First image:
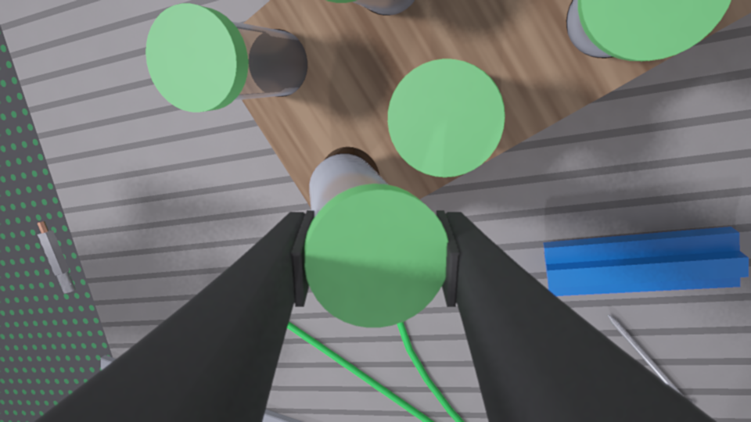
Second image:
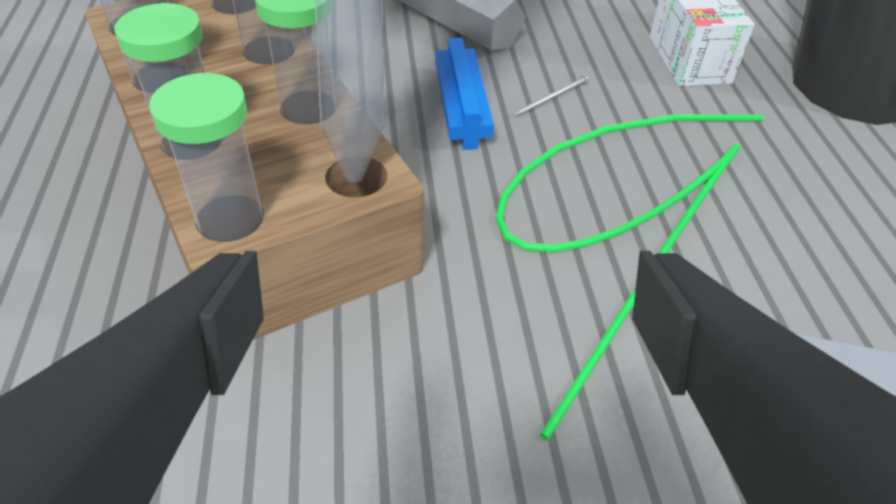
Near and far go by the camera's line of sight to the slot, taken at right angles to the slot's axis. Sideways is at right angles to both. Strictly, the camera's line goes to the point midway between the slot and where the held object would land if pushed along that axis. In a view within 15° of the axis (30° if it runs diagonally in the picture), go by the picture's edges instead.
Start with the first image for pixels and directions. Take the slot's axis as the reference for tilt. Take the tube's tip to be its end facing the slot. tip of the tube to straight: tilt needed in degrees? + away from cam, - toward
-22°

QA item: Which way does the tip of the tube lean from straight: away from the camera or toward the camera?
The tip leans 22° away from the camera.

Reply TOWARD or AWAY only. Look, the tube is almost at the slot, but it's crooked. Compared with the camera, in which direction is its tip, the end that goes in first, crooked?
AWAY

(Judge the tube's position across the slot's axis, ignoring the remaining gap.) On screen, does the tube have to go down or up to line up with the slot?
Down

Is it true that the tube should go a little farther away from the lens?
No

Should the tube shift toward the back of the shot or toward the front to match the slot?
Toward the front

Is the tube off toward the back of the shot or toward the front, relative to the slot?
Toward the back
